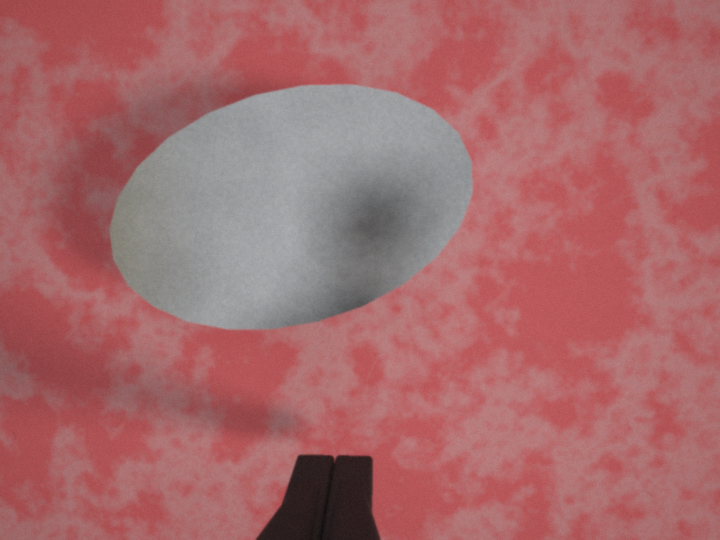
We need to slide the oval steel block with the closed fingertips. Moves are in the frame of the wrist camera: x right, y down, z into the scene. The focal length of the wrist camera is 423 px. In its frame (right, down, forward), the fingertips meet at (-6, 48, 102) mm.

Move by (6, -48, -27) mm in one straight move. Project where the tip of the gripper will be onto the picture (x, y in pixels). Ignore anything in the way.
(361, 269)

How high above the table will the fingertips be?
34 mm

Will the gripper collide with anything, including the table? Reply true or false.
false

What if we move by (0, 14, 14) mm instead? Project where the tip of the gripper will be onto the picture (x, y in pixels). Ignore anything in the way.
(338, 495)

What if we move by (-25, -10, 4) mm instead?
(234, 420)
